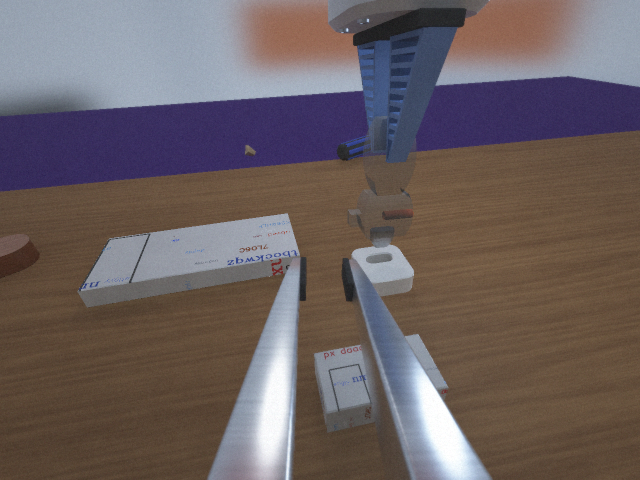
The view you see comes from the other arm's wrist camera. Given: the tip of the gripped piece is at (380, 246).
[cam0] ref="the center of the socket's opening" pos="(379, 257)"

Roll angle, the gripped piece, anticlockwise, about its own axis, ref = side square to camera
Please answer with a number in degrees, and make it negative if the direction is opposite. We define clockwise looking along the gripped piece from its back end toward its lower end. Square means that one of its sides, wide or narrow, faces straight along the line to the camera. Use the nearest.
22
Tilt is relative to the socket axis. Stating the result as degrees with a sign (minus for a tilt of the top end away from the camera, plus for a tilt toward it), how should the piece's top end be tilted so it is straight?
+6°
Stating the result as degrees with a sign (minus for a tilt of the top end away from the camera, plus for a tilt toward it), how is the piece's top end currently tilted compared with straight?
-6°
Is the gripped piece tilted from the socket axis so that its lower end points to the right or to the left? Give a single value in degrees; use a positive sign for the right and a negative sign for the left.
0
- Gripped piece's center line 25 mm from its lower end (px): (383, 211)
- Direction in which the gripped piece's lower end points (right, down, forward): [0.01, 0.89, 0.46]
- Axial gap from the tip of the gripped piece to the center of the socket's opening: 10 mm
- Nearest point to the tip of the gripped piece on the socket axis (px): (380, 246)
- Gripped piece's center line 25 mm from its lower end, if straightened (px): (383, 213)
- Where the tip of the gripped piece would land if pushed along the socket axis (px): (380, 257)
